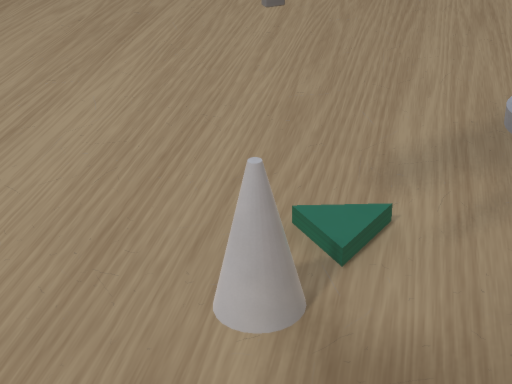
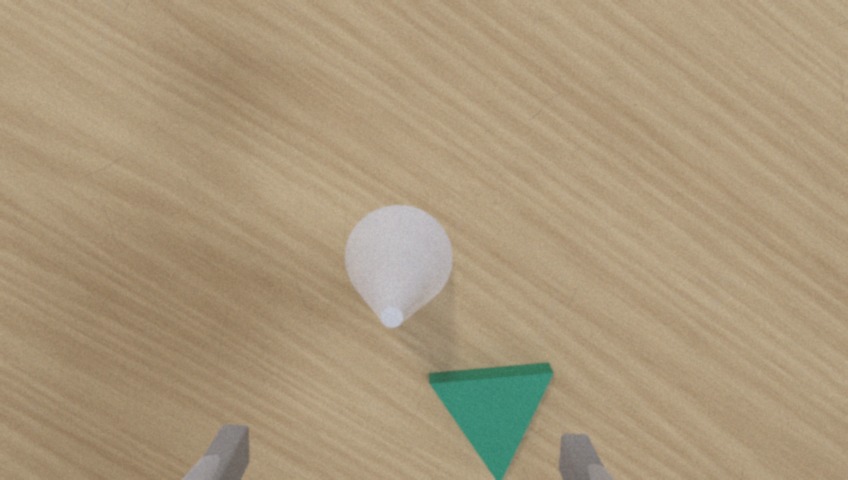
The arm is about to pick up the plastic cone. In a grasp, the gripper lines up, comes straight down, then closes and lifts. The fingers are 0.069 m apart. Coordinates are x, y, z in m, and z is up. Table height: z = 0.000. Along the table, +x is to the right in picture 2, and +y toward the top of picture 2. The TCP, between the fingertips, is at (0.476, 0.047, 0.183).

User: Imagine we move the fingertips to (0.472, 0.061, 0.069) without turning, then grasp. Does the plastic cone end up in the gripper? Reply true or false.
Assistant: false

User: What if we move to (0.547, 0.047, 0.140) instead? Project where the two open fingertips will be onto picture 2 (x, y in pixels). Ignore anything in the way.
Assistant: (534, 365) and (770, 372)
